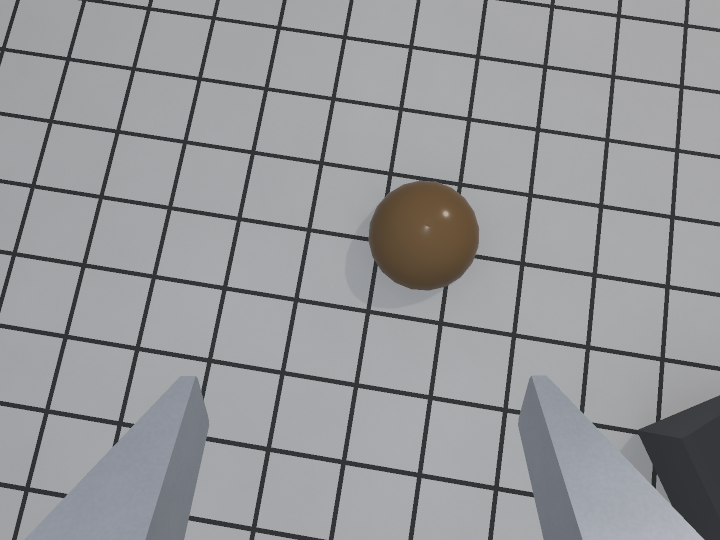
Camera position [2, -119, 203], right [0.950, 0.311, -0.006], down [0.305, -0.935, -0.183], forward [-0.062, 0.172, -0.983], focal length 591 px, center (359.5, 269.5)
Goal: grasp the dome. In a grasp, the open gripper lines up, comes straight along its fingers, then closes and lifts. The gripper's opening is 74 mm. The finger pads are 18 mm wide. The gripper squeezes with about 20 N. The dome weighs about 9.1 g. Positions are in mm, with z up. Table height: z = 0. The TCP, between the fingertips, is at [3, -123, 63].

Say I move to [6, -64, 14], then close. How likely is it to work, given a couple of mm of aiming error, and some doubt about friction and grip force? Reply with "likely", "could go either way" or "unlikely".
could go either way

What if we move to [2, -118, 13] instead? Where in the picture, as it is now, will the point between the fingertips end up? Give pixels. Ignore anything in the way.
[364, 376]

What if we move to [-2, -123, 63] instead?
[341, 391]

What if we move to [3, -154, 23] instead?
[330, 497]

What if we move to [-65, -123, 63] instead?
[89, 307]

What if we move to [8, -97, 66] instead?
[419, 295]

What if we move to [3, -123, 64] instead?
[363, 399]

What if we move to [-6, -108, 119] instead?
[334, 287]
